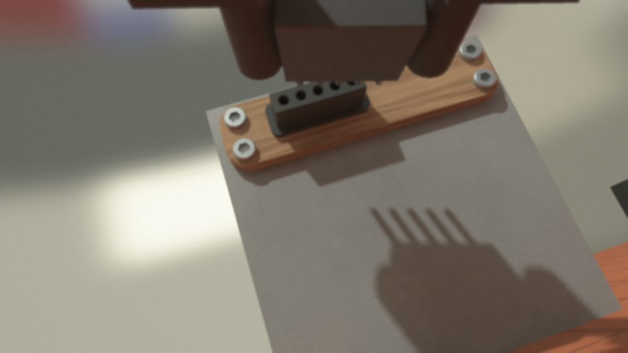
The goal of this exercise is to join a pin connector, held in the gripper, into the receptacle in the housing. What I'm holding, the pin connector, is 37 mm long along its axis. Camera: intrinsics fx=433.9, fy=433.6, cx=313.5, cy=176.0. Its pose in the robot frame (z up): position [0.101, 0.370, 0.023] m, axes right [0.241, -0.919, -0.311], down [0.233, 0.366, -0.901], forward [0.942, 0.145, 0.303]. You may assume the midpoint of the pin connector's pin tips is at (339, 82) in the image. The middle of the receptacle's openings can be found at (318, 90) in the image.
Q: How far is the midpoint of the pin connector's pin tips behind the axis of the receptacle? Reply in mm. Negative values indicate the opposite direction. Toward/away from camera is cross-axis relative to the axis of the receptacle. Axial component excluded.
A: -3
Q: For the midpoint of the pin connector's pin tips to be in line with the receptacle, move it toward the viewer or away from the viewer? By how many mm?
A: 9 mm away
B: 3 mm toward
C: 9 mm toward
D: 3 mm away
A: D
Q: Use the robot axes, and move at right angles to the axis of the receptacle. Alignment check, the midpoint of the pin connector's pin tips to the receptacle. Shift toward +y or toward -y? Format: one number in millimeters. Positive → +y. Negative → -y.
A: 4
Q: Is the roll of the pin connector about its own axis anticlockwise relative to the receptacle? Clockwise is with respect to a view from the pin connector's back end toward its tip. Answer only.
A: No
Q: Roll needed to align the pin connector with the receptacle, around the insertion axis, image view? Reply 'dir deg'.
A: ccw 17.7
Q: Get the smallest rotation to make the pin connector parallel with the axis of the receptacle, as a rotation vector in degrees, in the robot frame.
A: [-3, 11, 4]
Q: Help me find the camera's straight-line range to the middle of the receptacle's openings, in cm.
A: 12.5 cm
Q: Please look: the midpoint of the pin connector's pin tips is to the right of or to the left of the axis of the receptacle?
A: Right
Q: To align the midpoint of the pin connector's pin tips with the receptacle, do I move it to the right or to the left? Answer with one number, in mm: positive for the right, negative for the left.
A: -5
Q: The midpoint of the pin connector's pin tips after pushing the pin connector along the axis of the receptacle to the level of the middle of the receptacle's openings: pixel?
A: (336, 101)
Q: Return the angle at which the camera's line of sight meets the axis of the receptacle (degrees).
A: 30.0
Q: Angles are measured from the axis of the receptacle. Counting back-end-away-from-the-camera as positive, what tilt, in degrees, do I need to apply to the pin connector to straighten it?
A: 11.8 degrees
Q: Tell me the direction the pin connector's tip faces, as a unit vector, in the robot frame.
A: [0.96, 0.18, 0.19]
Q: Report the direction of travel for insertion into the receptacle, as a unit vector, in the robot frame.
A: [0.96, 0.26, 0.00]
